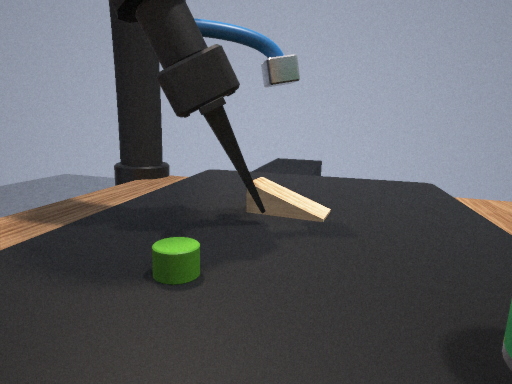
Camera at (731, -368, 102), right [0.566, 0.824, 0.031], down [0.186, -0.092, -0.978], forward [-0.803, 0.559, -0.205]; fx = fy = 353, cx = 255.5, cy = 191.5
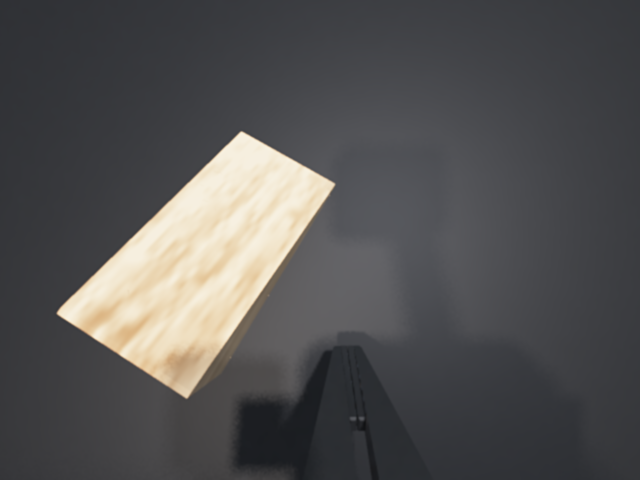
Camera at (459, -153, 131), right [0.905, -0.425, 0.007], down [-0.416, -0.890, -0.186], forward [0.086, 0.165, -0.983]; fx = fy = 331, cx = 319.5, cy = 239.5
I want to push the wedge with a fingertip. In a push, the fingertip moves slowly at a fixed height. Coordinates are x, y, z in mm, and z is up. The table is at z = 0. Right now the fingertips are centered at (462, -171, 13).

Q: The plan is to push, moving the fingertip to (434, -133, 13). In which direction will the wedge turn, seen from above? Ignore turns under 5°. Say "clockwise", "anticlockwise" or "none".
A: none
